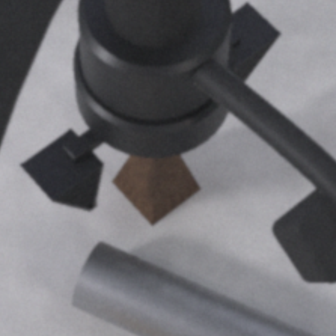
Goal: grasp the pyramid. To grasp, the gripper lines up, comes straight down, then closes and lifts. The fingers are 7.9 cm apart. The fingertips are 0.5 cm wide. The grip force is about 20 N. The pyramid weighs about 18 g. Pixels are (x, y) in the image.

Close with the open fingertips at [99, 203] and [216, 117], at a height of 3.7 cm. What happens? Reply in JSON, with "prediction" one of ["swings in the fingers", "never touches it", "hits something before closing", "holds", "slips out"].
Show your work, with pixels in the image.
Way in: clear.
The fingers overlap it by 2.5 cm from their tips.
Width at the pads: 1.7 cm
Once gripped, the pads press on it about 15° from head-on.
Weight: about 18 g
Center of mass: [156, 169], 0.4 cm horizontally from the middle of where it's gripped
The pads can hold that.
Answer: {"prediction": "holds"}
